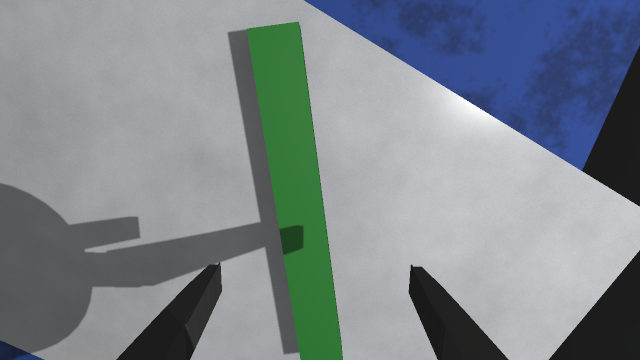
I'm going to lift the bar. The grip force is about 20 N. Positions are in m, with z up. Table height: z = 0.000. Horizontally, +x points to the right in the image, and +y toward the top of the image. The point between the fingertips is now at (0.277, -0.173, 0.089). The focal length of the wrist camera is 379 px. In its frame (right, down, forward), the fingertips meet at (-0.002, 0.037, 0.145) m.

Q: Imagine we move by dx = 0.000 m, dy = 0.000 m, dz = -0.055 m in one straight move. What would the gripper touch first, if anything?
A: Nothing

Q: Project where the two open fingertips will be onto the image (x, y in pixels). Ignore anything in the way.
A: (247, 225) and (385, 227)

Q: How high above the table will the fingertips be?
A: 0.035 m
